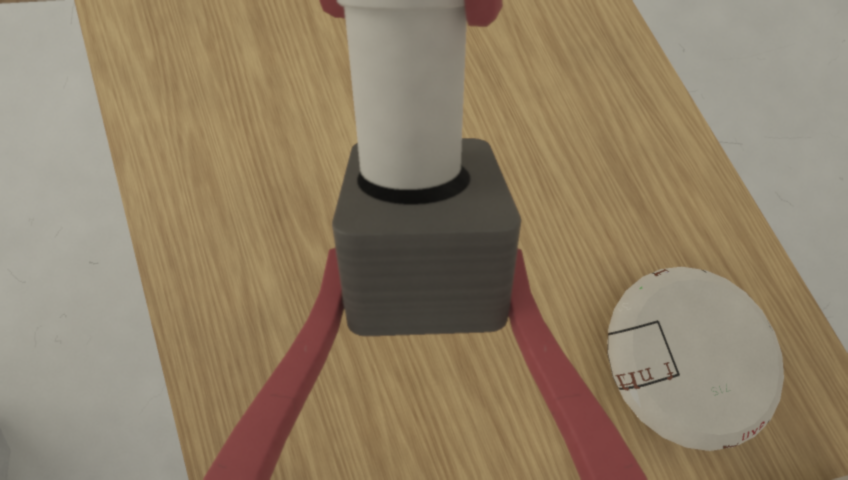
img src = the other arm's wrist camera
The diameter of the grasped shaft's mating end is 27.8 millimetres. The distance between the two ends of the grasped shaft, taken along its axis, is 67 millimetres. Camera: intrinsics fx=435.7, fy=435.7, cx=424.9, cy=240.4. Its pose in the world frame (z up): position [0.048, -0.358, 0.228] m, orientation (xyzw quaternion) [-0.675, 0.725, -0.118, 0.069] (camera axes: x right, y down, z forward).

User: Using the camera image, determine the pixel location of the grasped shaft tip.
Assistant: (410,166)
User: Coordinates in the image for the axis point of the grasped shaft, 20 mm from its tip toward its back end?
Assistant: (408,92)
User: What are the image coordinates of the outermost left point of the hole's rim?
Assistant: (357,178)
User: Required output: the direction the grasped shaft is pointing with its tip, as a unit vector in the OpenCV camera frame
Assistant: [0.01, 0.83, 0.56]
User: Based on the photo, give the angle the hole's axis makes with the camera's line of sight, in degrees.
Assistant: 64.1
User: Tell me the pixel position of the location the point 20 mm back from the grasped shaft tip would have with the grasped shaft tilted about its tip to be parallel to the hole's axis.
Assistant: (408,92)
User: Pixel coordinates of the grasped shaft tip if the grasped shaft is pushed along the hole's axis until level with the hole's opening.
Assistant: (410,172)
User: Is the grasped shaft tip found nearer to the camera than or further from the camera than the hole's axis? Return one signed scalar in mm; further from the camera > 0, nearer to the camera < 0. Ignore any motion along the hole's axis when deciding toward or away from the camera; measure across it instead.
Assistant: 3
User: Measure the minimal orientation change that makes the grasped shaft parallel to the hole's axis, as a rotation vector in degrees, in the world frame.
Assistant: [0, 0, 0]
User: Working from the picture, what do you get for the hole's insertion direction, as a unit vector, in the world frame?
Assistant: [-0.65, 0.00, -0.76]
